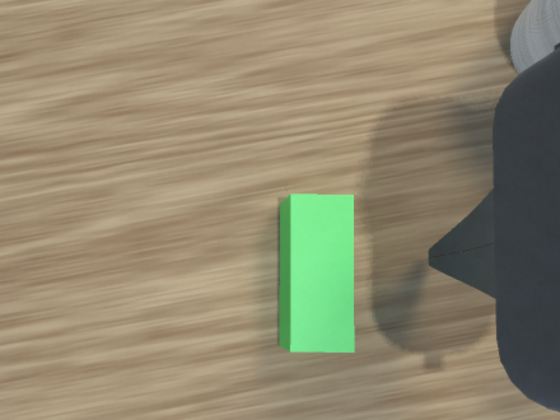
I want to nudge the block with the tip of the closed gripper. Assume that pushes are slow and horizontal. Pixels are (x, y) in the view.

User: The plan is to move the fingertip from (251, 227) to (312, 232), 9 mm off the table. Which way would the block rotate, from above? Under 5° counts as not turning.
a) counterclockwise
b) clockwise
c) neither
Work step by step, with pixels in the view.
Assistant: In the view, it goes mostly right.
The center of mass is at (314, 273).
The push's line passes above the center of mass.
Pushing right, above the center of mass, turns it clockwise.
Answer: b
